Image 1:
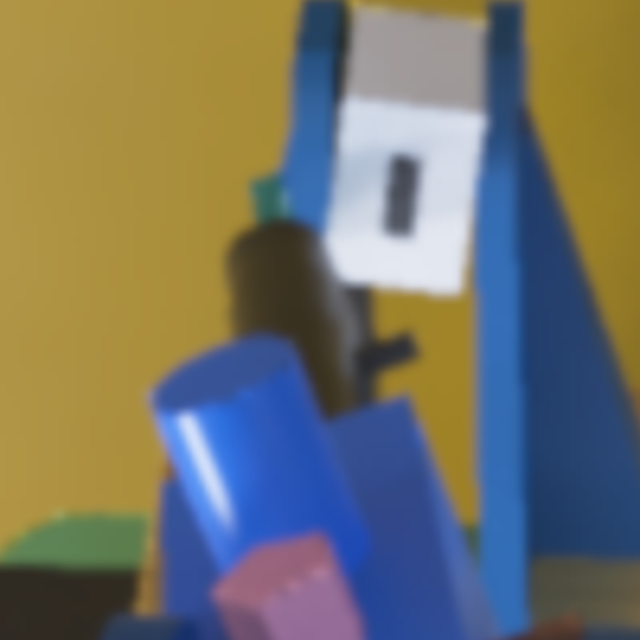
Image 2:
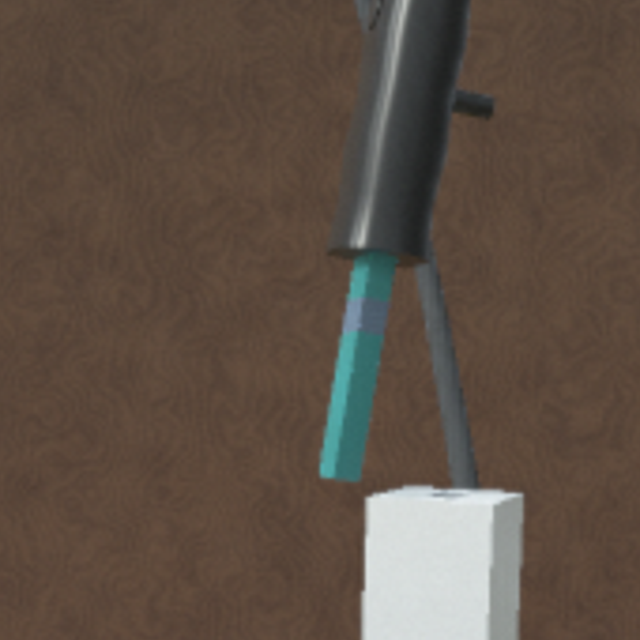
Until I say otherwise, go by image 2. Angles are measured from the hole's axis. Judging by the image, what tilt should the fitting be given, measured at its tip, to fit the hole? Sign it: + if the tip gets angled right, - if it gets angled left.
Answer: 7°
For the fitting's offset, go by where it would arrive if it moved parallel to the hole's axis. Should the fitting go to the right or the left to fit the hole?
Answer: It should go to the right.
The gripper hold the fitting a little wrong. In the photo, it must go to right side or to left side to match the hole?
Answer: Right side
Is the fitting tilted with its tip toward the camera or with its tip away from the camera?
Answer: It's tilted 3° with its tip toward the camera.
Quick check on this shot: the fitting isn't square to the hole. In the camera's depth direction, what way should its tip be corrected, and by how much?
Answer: Away from the camera, 3°
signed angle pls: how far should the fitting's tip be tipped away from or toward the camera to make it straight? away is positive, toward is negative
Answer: +3°
